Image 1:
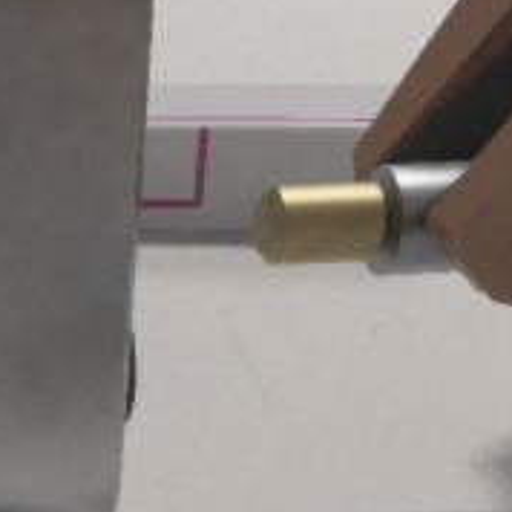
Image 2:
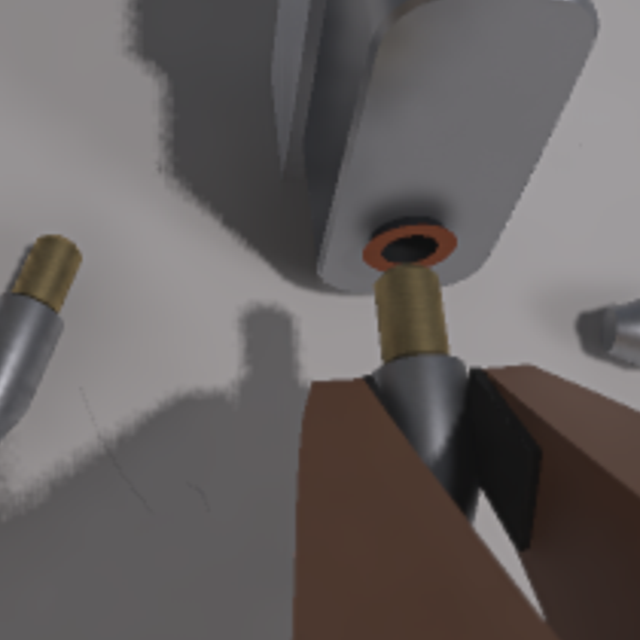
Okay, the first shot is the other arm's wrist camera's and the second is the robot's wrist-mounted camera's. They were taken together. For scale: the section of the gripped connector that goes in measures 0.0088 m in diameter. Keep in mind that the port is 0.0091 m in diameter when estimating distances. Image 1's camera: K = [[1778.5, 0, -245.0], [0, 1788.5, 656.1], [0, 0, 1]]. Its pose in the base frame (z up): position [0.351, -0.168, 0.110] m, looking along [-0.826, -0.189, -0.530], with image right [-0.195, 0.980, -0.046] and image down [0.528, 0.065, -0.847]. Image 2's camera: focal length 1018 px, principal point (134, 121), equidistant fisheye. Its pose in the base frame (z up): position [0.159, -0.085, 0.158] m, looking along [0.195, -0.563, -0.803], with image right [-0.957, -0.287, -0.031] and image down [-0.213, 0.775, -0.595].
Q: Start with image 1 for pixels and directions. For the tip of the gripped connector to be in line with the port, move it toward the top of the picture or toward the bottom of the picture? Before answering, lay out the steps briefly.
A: Tip at (261, 226), port at (118, 363)
Gap along the axis ≈ 13.7 mm
Pushed straight in, it lands at (143, 235)
Its miss has a component of 125.4 px toward the top of the picture
Scale that way ≈ 8.66 px/mm
Offset = 125.4 / 8.66 = 14.5 mm
Final answer: down

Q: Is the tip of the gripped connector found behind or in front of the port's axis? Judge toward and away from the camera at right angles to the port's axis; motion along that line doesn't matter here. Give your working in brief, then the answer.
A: Image 1: tip at (261, 226), port at (118, 363)
Image 2: tip at (405, 273), port at (409, 249)
Let g be the gap along the axis, d the offset away from image 1's camera, and s the offset downward in image 1
s ≈ -14.5 mm
In image 1 it looks 16.7 mm out along the axis: 0.96 g - 0.27 d - 0.01 s = 16.7
In image 2 it looks -1.1 mm across the axis (right is positive): 0.79 d - 0.61 s = -1.1
Solving: g = 13.7 mm, d = -12.6 mm
Final answer: in front

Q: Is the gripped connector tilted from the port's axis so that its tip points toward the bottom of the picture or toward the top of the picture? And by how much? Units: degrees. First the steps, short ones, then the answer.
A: Tip at (261, 226)
10 mm back along its center line: (346, 222)
If it were straight, that would be at (346, 219)
The difference has a component of 2.8 px toward the bottom of the picture
At about 8.99 px/mm, that's 2.8 / 8.99 = 0.3 mm
Its rear end leans asin(0.3 / 10) = 2° that way, so its tip points toward the top of the picture
Final answer: 2° up
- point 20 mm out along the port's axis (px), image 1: (278, 350)
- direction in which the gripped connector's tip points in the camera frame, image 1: [-1.00, 0.06, -0.07]
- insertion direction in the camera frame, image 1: [-0.99, 0.09, -0.06]
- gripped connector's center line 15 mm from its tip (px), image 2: (418, 380)
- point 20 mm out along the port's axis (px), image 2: (428, 368)
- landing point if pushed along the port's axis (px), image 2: (391, 187)
